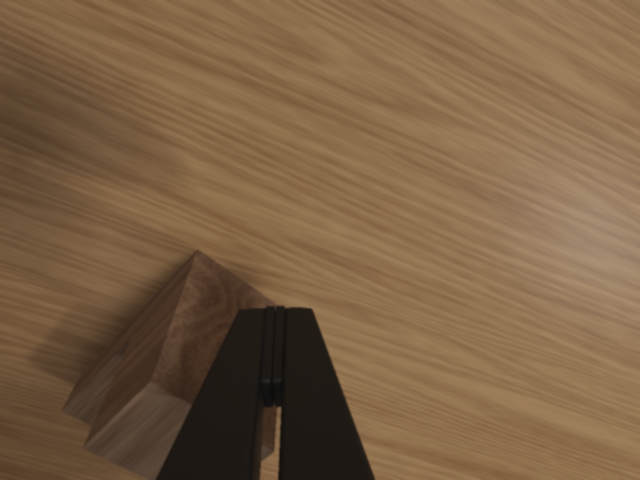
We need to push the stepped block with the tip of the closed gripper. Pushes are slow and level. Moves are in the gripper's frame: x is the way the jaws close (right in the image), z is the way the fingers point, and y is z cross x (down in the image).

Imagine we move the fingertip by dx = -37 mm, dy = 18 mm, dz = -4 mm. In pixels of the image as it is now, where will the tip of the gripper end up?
(147, 373)

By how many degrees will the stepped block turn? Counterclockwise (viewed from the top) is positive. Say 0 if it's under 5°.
33

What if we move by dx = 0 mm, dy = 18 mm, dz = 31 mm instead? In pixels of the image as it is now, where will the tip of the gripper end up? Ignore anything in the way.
(284, 280)

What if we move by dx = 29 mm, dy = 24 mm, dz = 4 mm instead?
(378, 357)
